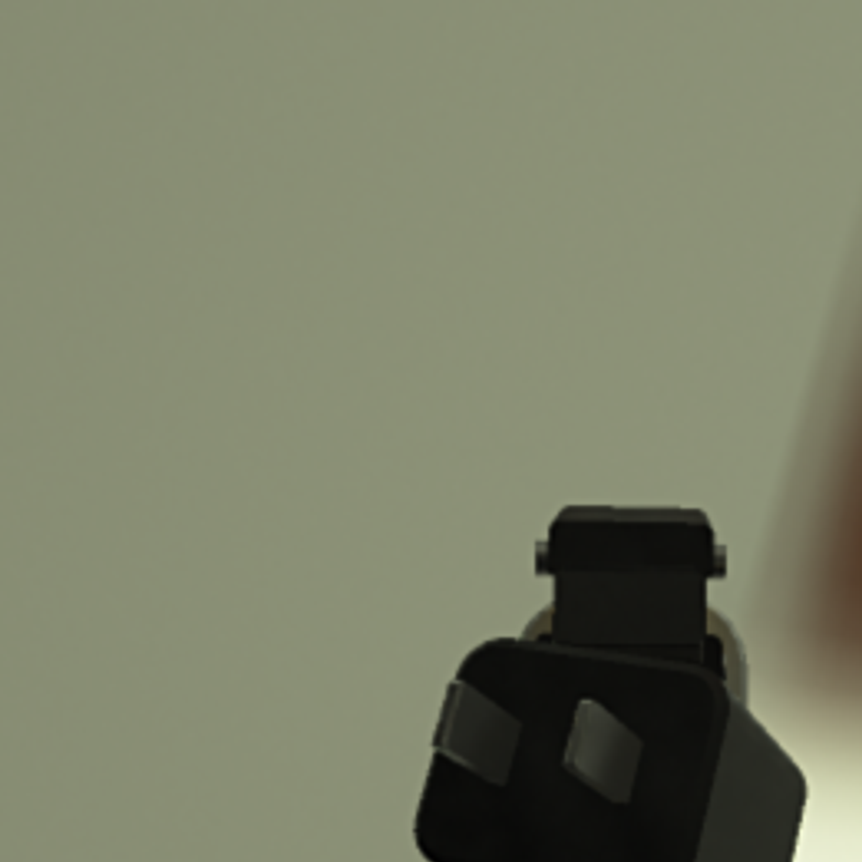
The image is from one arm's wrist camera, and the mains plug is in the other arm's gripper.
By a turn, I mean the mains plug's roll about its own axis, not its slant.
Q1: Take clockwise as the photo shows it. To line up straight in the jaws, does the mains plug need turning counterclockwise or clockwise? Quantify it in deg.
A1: counterclockwise, 14°

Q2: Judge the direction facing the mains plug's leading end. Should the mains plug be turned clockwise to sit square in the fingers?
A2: no
